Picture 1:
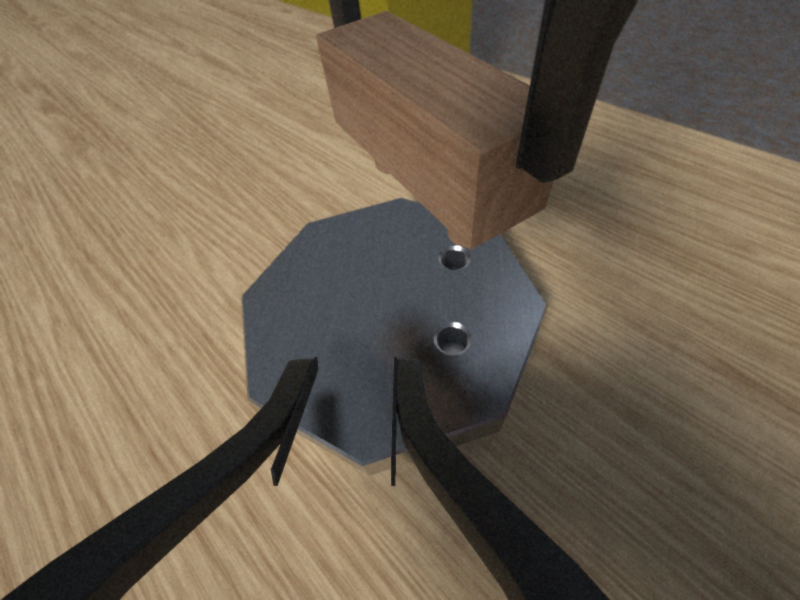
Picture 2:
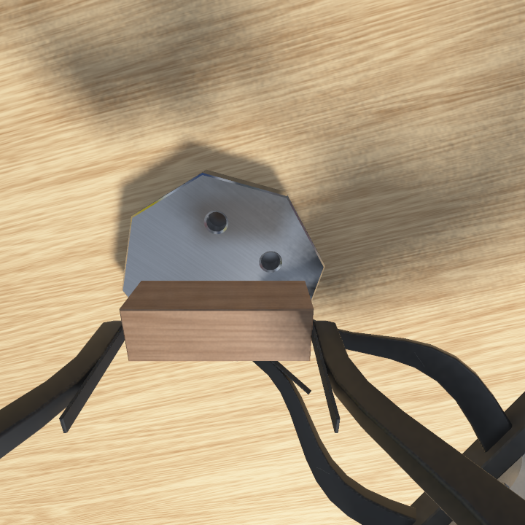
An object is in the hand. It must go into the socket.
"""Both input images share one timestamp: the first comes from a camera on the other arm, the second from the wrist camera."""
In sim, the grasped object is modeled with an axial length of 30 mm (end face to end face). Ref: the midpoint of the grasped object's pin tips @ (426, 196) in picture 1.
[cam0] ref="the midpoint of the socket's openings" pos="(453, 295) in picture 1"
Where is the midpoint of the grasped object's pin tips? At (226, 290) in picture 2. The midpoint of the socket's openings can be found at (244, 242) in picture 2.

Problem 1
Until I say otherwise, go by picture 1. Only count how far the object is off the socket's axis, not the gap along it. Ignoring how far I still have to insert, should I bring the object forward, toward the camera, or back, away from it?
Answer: I should bring it forward.

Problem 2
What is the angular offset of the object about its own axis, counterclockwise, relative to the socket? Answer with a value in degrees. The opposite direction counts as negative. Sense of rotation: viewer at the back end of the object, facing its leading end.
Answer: 38

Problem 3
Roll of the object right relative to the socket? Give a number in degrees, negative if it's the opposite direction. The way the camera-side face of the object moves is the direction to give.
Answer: 38

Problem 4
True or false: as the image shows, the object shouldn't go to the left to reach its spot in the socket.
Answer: True

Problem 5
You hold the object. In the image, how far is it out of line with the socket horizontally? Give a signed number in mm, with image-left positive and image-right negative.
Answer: +8 mm
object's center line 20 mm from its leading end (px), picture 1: (423, 117)
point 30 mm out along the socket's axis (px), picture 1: (456, 228)
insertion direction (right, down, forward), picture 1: [0.09, 0.58, 0.81]
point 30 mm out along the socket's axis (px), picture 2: (241, 266)
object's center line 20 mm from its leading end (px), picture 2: (221, 318)
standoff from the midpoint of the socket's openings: 40 mm
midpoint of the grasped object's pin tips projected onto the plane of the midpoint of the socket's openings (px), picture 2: (233, 253)
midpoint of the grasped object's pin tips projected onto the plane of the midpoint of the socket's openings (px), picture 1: (430, 293)
